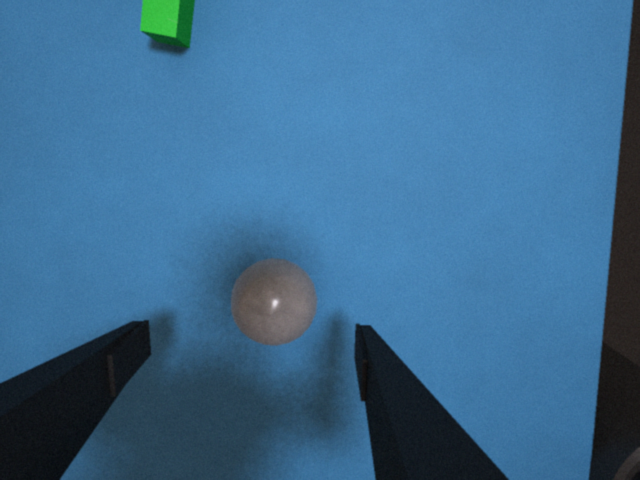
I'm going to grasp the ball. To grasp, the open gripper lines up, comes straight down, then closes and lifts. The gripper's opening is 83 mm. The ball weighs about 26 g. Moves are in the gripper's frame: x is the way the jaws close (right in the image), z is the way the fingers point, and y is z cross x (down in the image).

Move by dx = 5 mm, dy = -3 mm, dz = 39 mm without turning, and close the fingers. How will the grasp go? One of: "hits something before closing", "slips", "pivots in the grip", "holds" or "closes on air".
holds

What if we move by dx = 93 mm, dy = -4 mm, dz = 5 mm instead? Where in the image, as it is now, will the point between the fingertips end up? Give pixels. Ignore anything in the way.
[478, 329]

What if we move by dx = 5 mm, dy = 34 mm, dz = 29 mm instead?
[273, 376]
